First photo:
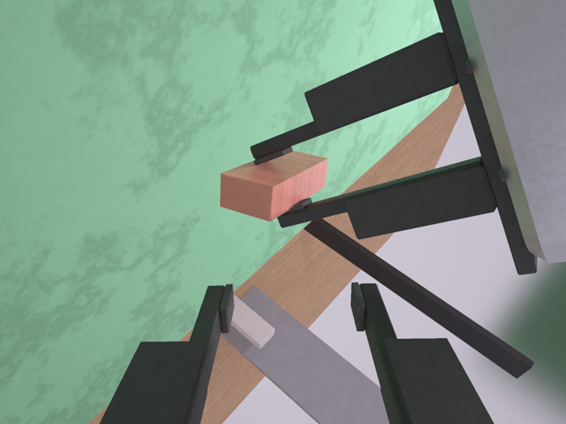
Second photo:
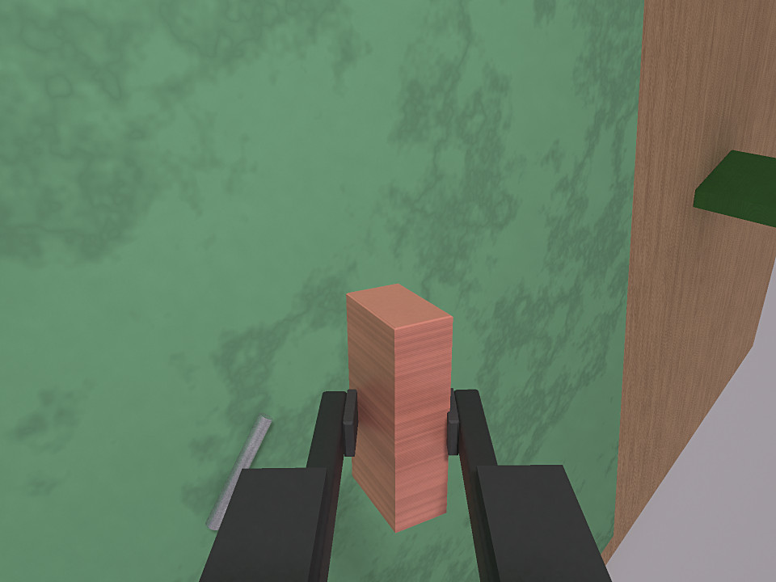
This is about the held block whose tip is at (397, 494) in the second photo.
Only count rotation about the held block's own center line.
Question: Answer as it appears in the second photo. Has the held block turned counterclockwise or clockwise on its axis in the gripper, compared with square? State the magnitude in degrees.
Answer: 29° counterclockwise
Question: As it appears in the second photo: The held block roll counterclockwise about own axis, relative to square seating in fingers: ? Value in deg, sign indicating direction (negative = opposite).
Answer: 29
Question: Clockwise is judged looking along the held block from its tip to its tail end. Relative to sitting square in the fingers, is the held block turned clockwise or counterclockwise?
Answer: Clockwise
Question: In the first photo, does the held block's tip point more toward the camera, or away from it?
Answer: Toward
